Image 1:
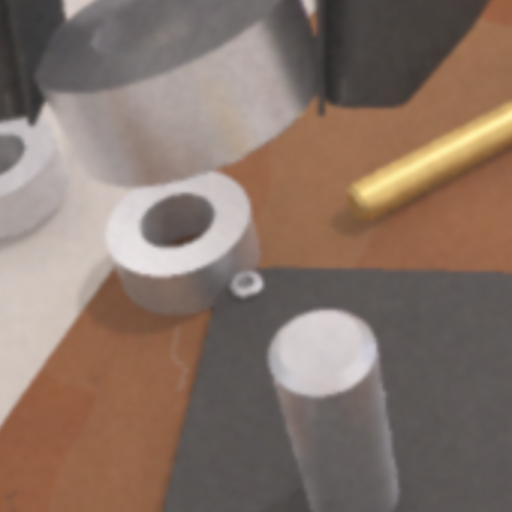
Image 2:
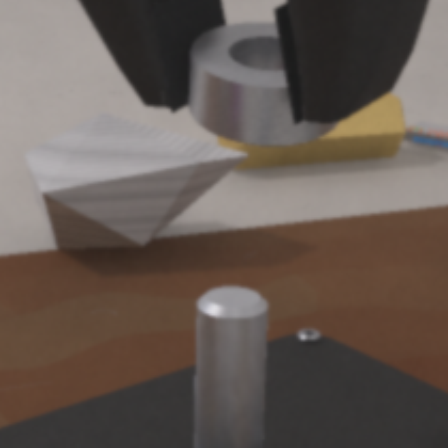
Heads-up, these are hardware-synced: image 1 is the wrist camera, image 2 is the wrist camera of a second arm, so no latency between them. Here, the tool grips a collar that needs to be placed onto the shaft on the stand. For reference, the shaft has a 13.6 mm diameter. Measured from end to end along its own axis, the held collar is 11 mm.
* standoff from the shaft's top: 38 mm
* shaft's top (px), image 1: (320, 344)
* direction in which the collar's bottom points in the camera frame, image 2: [-0.02, 0.83, 0.55]
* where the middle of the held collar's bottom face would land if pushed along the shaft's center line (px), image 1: (263, 341)
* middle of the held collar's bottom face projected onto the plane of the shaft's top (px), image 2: (257, 309)
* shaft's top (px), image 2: (232, 297)
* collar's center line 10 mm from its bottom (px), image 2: (268, 58)
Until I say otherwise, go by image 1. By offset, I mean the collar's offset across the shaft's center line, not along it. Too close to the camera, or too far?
Too far.
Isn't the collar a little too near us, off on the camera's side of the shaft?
No
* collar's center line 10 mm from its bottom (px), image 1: (163, 24)
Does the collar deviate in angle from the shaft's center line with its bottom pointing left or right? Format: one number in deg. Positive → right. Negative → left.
7.9
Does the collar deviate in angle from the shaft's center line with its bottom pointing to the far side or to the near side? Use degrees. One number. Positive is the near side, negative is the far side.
10.4
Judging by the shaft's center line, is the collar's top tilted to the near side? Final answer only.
no
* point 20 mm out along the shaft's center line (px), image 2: (235, 197)
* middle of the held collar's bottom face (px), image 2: (264, 110)
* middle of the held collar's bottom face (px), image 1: (199, 107)
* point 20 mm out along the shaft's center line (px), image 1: (296, 231)
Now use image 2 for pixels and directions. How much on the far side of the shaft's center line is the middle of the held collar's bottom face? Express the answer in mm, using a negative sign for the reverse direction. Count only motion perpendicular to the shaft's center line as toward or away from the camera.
-6
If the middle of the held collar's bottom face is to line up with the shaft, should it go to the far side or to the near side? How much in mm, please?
far side, 6 mm
